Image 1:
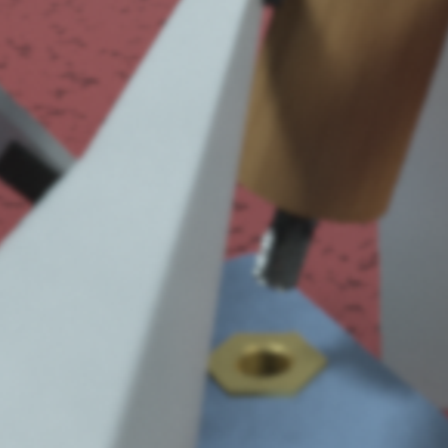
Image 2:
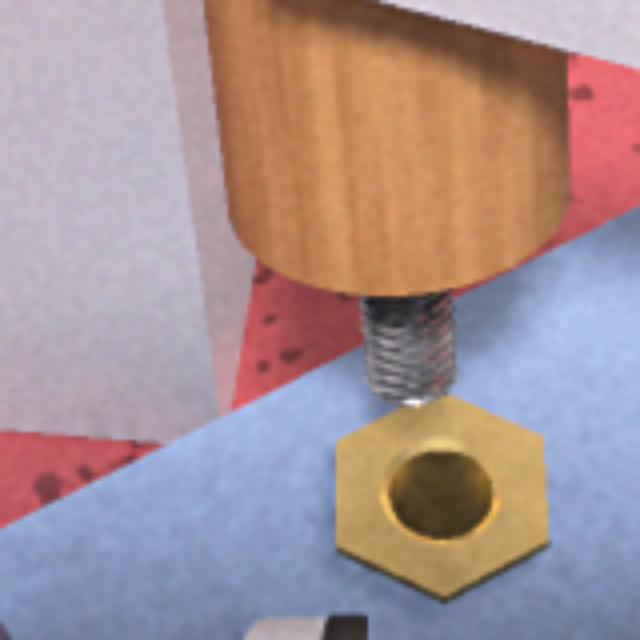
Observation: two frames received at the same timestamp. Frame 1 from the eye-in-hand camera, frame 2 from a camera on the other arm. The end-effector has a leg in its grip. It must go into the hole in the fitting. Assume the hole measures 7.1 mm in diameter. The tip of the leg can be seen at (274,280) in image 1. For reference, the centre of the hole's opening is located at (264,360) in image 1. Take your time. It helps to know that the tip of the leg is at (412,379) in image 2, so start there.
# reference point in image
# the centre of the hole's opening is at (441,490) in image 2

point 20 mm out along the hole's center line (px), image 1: (255,222)
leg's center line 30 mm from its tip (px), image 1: (346,64)
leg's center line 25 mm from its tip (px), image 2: (388,38)
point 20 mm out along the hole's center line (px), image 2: (439,321)
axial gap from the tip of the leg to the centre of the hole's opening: 10.8 mm
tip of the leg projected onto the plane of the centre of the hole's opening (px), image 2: (414,467)
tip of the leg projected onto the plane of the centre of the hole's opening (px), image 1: (278,353)

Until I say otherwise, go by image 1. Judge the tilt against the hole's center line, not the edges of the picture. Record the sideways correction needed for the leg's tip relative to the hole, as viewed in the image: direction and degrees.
Right, 19°

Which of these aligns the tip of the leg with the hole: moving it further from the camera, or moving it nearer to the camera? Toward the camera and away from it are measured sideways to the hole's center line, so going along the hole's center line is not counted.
nearer

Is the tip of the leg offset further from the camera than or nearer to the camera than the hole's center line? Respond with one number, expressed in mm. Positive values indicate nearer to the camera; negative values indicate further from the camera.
-1.6
